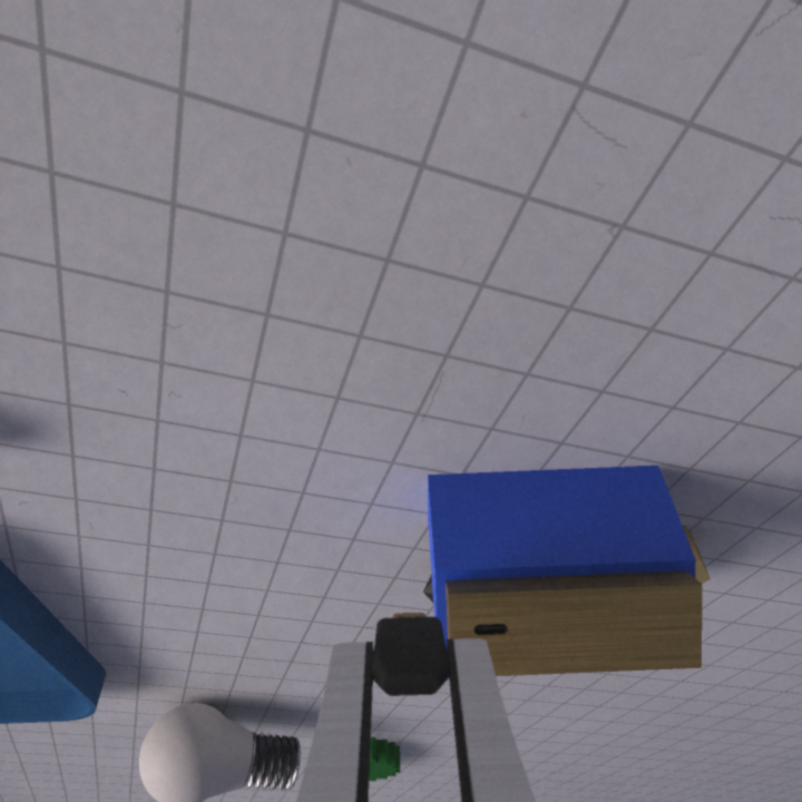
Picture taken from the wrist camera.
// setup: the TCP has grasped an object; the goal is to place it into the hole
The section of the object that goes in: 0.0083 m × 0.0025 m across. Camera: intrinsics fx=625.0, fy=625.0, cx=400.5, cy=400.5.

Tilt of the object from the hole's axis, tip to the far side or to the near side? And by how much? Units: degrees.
4.9° to the far side
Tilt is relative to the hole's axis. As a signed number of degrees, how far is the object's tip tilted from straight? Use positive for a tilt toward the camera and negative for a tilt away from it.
-4.9°
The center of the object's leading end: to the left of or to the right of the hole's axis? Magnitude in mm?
19.3 mm left
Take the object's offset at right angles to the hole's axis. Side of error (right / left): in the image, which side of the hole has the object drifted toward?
Left
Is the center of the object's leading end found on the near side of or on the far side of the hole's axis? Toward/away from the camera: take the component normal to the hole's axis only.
near side
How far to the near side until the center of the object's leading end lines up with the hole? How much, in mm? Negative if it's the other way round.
-9.9
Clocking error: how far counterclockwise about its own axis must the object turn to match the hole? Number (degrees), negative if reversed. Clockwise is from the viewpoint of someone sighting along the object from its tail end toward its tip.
0.6
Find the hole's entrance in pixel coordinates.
[490, 629]
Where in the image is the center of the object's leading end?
[408, 617]
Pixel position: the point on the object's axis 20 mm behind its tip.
[410, 652]
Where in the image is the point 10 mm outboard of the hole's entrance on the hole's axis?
[497, 649]
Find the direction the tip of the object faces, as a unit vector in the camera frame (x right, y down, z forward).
[0.00, -0.01, 1.00]
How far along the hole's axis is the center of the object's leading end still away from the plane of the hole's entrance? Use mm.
6.8 mm
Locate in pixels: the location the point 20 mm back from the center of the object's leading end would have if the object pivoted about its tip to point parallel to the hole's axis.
[410, 660]
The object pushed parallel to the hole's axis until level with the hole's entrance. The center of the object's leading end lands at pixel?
[408, 605]
